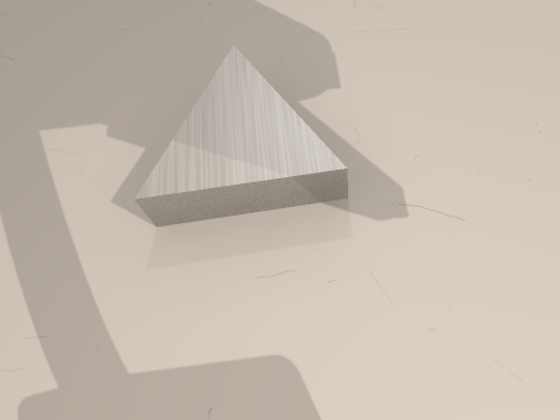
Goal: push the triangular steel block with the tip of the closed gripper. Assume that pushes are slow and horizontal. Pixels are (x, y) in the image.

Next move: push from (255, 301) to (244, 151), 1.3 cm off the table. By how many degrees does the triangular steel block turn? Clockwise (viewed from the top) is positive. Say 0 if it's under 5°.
0
